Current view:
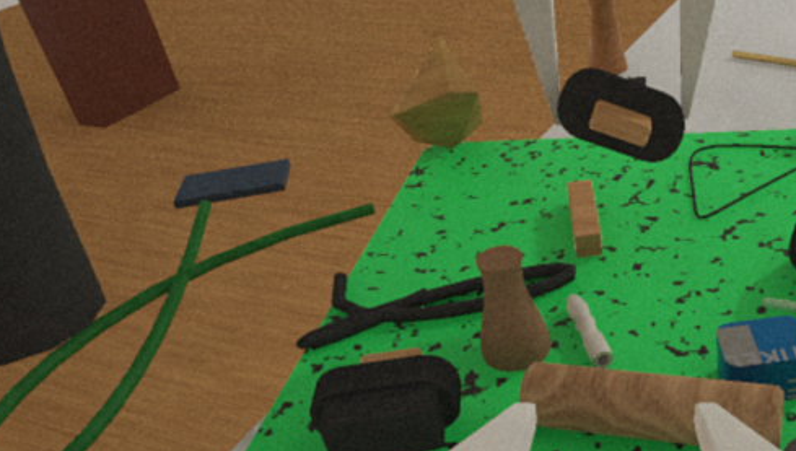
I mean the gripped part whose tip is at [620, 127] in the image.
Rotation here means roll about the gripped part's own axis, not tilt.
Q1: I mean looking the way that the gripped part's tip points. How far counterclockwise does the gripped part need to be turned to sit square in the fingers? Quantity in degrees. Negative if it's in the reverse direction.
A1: -22
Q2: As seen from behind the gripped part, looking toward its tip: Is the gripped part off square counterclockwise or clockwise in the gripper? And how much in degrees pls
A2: Counterclockwise, 22°
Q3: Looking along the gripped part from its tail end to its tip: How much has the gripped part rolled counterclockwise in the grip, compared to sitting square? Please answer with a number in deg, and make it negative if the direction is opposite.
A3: 22
